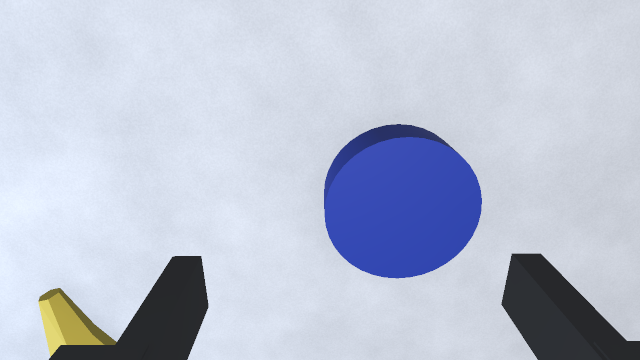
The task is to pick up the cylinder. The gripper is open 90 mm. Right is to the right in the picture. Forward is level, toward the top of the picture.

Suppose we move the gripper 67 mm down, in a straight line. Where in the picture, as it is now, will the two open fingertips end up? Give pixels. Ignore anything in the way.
[246, 191] and [439, 190]

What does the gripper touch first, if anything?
The cylinder

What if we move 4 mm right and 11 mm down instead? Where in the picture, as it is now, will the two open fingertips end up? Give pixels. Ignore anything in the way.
[226, 260] and [501, 258]

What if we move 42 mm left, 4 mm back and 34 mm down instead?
[122, 236] and [354, 234]
